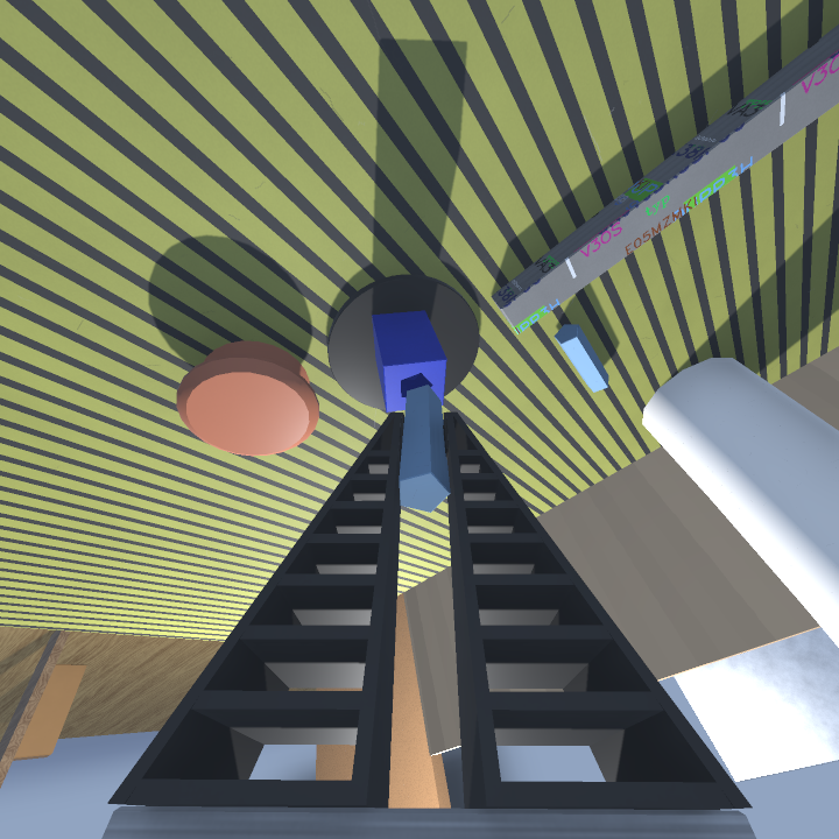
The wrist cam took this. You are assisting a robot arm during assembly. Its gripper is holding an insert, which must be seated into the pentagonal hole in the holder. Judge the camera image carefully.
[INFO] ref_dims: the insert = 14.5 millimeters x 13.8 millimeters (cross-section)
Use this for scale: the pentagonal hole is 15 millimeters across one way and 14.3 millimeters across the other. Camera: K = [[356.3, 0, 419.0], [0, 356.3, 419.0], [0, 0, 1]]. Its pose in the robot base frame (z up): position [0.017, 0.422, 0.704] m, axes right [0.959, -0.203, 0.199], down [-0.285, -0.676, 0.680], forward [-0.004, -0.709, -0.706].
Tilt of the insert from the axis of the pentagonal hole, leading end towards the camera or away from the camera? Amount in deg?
away, 17°
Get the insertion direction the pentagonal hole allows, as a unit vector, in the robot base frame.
[0.00, 0.00, -1.00]
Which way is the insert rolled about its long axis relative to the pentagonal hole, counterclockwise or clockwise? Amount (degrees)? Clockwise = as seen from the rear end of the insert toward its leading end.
0°
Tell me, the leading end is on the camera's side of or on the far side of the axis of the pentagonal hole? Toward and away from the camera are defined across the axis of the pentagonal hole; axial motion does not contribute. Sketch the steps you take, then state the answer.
Leading end at [422, 400], pentagonal hole at [415, 387]
Gap along the axis ≈ 13.1 mm
Pushed straight in, it lands at [416, 381]
Its miss has a component of 5.6 px towards the camera
Scale that way ≈ 1.78 px/mm
Offset = 5.6 / 1.78 = 3.1 mm
Answer: camera's side
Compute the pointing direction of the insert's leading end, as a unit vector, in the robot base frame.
[0.14, -0.28, -0.95]
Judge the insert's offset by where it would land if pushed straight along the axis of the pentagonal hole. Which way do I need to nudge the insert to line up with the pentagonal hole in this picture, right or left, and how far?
Left, 1.1 mm
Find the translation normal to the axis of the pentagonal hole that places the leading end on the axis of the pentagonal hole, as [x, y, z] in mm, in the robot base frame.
[-1.0, -3.1, 0.0]
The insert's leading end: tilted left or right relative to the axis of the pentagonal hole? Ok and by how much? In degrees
right, 8°
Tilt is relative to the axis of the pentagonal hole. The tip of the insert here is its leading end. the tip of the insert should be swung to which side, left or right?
left
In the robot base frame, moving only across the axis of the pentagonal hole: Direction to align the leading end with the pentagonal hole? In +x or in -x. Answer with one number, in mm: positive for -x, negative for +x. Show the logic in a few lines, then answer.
Move right ≈ -1.1 mm, along [1.00, 0.02, 0.00]
Move away from the camera ≈ 3.1 mm, along [0.02, -1.00, 0.00]
x: -1.1 × 1.0 + 3.1 × 0.02 = -1.0 mm
Answer: 1.0
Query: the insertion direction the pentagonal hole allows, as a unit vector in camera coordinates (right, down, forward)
[-0.20, -0.68, 0.71]
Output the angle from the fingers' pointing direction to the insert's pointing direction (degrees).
12°
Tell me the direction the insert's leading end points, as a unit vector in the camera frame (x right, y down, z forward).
[0.01, -0.50, 0.87]
